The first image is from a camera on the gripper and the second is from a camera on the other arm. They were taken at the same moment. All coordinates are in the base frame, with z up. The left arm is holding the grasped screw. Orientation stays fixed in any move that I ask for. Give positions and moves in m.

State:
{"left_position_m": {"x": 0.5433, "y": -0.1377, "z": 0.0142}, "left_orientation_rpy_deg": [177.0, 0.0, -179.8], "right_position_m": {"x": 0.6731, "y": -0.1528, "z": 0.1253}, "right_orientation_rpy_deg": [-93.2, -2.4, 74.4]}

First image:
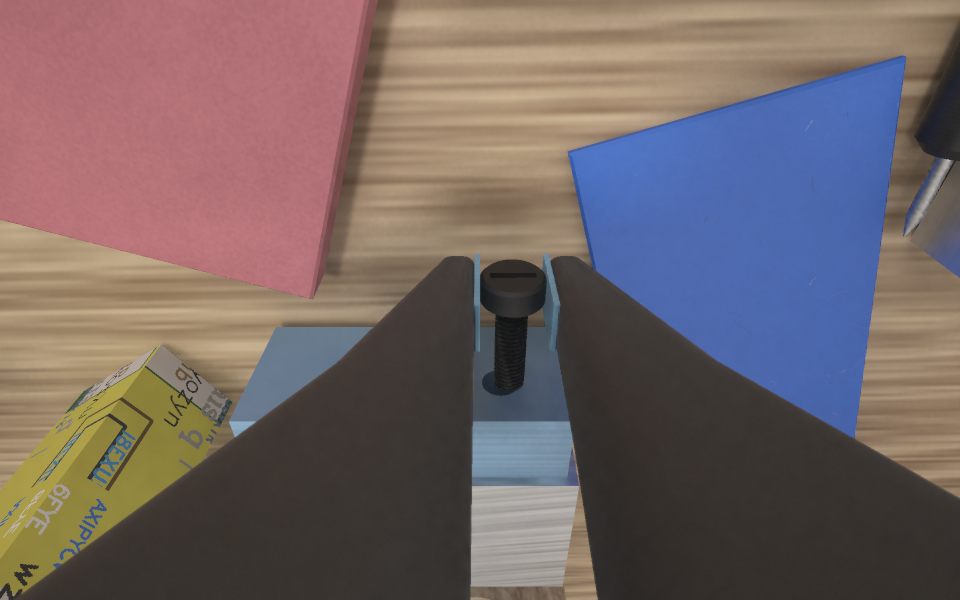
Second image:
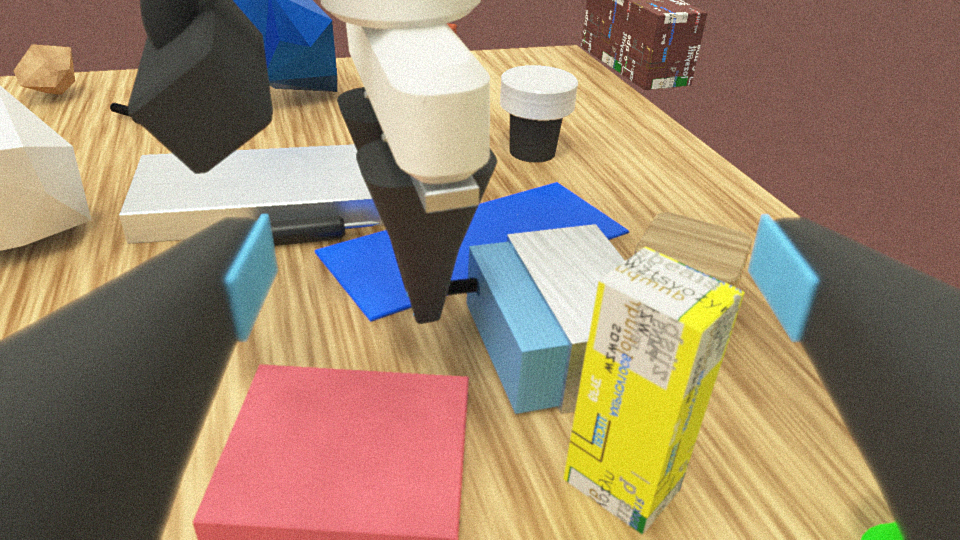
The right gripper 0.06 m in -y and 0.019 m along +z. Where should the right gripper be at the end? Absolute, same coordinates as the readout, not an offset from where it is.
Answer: {"x": 0.6731, "y": -0.2128, "z": 0.1443}
